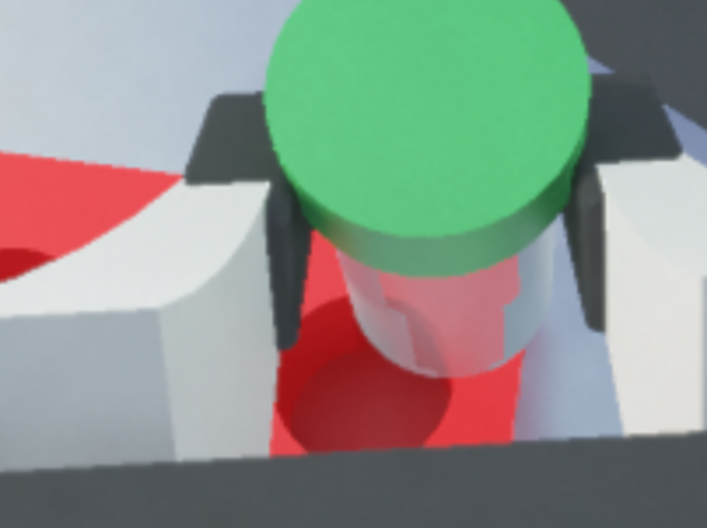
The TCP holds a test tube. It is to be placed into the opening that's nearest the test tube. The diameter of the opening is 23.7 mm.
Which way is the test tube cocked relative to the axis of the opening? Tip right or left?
Right

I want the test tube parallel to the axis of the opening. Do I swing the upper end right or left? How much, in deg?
2° right

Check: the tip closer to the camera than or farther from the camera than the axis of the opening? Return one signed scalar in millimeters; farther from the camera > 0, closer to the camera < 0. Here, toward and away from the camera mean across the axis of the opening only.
0.4

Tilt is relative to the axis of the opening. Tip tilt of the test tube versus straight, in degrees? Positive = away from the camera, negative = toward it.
+2°

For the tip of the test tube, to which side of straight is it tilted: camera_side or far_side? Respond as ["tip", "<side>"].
["tip", "far_side"]

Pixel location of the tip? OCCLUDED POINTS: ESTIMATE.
(451, 282)

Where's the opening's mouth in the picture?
(363, 378)

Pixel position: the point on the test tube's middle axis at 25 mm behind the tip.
(441, 202)

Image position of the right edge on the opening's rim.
(452, 367)

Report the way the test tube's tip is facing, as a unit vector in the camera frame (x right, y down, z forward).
[0.02, 0.41, 0.91]

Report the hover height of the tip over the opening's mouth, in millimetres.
30.4

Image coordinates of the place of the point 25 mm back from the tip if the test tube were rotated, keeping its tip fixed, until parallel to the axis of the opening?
(448, 194)

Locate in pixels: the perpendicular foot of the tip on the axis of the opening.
(346, 298)

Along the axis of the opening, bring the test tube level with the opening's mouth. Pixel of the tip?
(454, 364)
